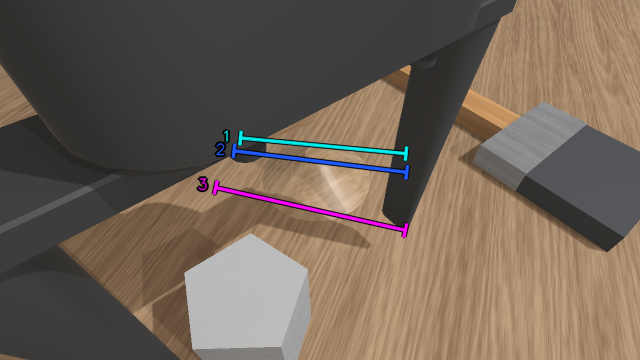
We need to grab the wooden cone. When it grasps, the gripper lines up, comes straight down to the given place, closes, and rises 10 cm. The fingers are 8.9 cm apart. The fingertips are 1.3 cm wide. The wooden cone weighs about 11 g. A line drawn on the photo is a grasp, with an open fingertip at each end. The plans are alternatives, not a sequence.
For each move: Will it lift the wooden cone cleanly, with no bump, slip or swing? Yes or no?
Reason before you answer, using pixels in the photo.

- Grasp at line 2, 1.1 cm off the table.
Open fingertips: (234, 150) and (406, 172)
Way in: clear.
The fingers overlap it by 0.6 cm from their tips.
They meet a corner or a slope.
That's too steep for friction to hold.
Answer: No

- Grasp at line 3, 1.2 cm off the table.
Open fingertips: (215, 187) and (405, 230)
Way in: clear.
Between the pads: nothing. They close 0.8 cm short of it.
Answer: No
